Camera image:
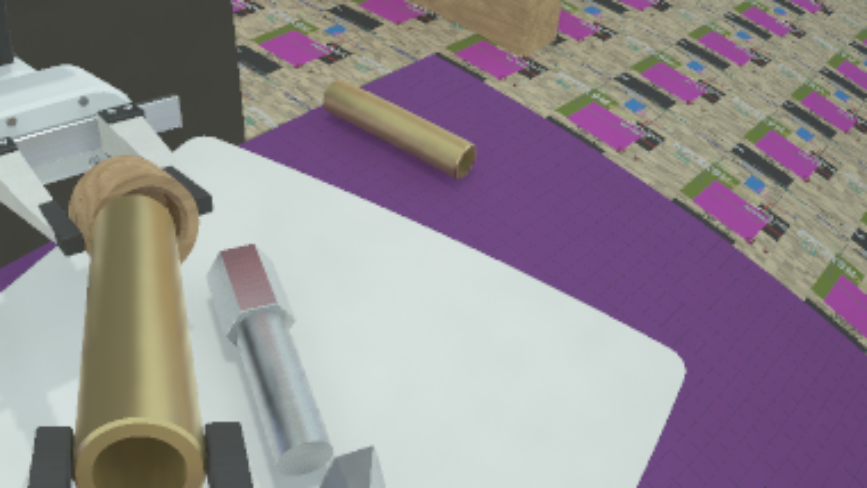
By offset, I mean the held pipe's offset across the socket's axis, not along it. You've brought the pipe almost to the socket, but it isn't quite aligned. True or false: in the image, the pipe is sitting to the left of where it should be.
True

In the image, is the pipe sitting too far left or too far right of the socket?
Left

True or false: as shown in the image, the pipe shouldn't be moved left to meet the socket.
True

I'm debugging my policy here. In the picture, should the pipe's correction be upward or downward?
Downward

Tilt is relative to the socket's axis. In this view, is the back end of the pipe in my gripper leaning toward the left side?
Yes

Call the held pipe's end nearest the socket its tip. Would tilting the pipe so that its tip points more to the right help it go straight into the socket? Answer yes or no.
no

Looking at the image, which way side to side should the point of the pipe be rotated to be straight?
Left
